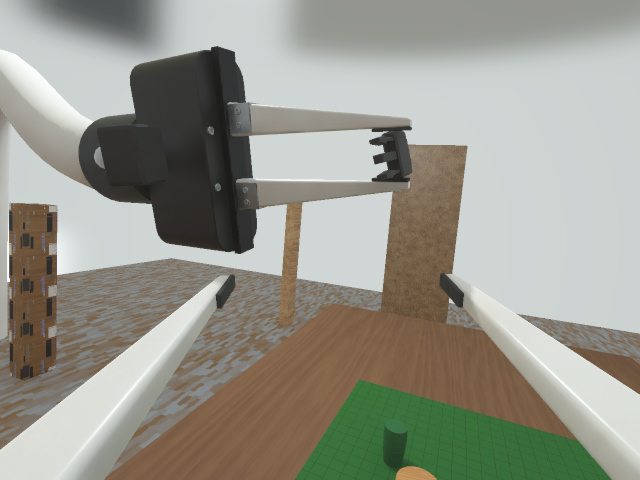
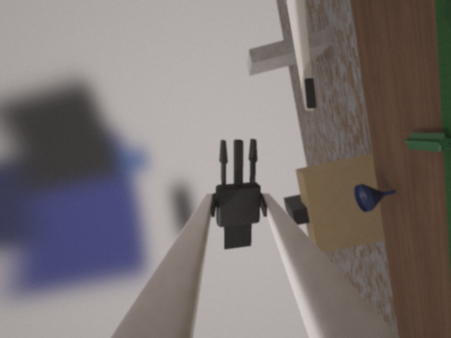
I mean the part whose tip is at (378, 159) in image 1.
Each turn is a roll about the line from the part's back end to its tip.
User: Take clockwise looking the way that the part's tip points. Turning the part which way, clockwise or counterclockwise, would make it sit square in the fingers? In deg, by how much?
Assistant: Counterclockwise, 13.0°

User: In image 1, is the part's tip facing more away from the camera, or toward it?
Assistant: Toward

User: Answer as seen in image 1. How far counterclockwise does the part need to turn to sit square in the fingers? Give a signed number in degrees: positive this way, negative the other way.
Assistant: -13.0
